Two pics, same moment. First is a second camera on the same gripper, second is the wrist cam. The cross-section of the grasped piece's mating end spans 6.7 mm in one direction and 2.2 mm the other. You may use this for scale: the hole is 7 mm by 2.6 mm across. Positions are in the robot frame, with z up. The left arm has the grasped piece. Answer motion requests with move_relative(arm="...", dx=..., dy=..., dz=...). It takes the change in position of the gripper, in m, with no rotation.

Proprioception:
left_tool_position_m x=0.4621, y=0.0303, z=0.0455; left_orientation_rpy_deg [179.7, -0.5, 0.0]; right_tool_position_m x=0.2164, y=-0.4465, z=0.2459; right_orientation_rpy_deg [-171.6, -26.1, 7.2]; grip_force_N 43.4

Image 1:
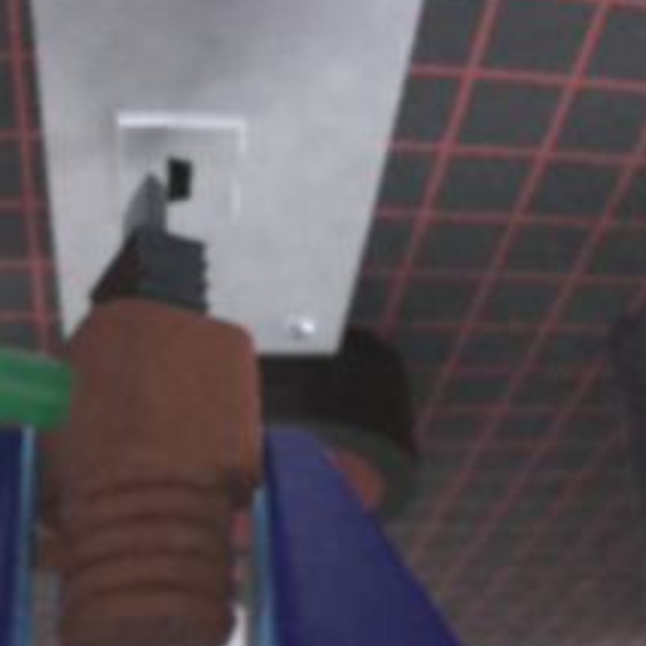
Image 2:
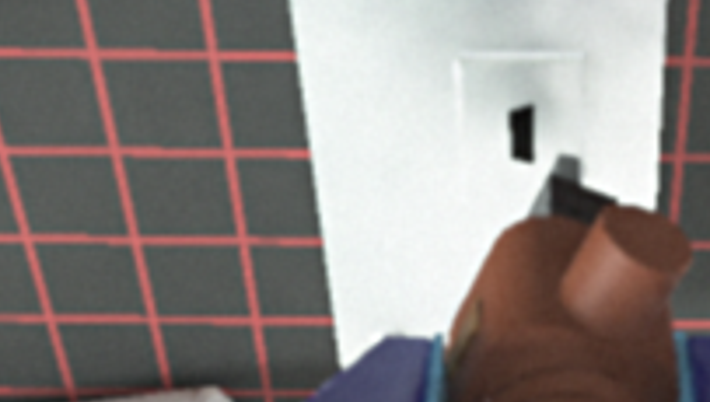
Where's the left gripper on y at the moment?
0.0303 m
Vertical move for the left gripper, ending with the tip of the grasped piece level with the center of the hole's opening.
move_relative(arm="left", dx=0.0000, dy=0.0000, dz=-0.0028)
